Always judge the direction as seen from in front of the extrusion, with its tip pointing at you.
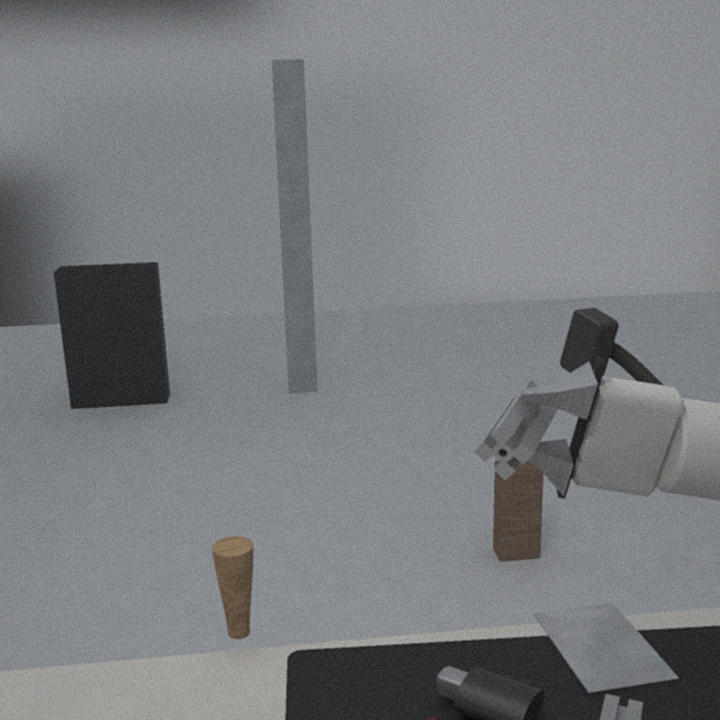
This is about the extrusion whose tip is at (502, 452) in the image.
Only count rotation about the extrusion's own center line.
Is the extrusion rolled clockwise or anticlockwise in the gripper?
Clockwise
